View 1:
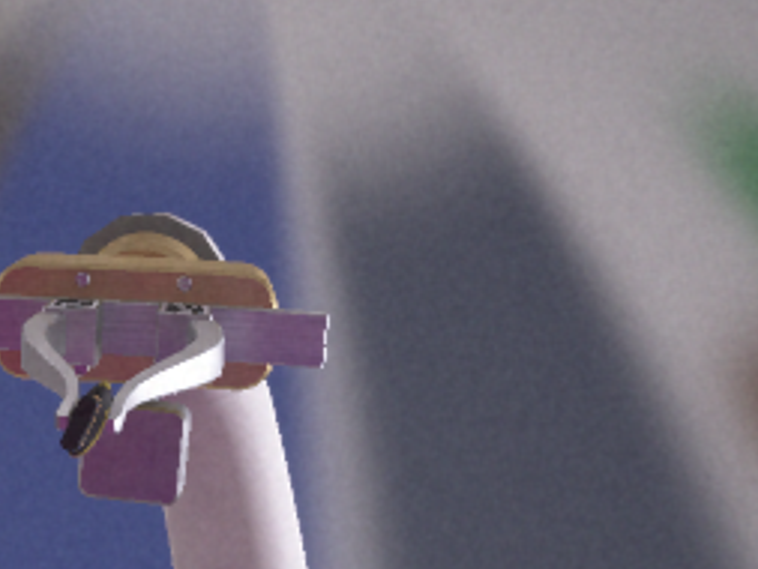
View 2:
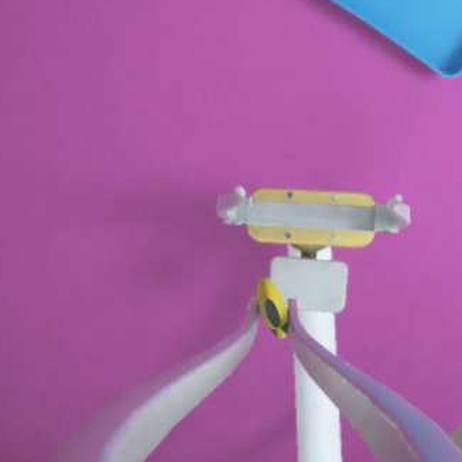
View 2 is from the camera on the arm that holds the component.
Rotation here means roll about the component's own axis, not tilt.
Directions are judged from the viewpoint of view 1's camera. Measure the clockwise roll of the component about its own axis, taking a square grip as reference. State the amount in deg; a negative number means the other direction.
22

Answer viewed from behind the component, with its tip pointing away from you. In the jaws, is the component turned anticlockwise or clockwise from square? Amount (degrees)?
22° anticlockwise

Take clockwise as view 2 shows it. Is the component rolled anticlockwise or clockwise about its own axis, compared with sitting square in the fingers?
Anticlockwise
